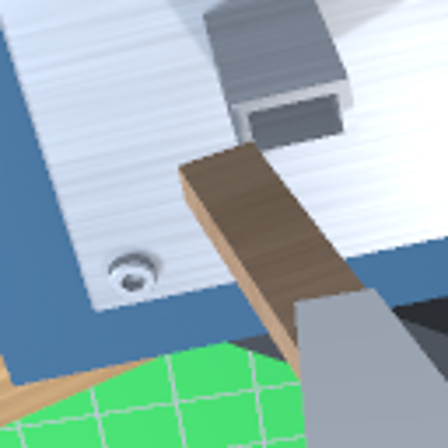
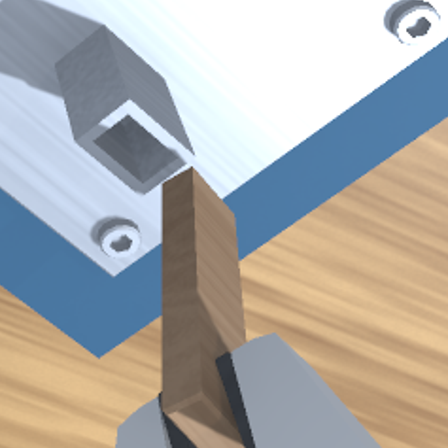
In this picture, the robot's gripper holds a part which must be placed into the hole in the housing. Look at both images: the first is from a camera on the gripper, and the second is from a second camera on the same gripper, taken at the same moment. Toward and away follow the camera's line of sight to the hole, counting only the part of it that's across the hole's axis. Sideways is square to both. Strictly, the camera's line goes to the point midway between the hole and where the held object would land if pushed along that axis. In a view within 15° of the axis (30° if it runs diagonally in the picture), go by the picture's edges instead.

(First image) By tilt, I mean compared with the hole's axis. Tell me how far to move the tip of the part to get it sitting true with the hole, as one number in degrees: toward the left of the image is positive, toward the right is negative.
-13°
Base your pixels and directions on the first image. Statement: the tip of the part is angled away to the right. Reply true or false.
false
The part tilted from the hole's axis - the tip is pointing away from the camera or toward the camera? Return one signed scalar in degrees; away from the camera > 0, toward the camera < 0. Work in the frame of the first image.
6
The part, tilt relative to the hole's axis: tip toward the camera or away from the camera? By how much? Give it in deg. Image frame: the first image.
6 deg away
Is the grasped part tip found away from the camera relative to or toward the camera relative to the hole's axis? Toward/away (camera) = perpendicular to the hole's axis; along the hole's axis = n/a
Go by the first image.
away
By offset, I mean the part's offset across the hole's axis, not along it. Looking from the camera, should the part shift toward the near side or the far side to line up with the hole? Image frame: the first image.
Near side
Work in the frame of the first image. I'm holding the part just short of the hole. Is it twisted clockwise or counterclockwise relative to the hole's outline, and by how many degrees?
Clockwise, 3 degrees.
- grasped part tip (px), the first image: (216, 168)
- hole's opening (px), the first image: (295, 123)
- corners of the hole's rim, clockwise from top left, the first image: (246, 113), (336, 92), (344, 133), (256, 152)
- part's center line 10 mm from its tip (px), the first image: (261, 232)
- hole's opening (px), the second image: (135, 149)
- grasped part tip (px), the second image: (198, 196)
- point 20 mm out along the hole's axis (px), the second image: (182, 289)
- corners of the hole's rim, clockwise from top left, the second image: (92, 141), (128, 113), (178, 157), (142, 183)
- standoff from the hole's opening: 2 mm
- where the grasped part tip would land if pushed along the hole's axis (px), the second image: (192, 183)
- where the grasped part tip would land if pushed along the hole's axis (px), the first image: (212, 152)
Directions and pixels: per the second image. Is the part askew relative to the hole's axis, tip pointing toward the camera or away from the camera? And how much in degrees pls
9 deg away
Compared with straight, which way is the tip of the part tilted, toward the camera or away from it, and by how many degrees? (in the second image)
Away from the camera, 9°
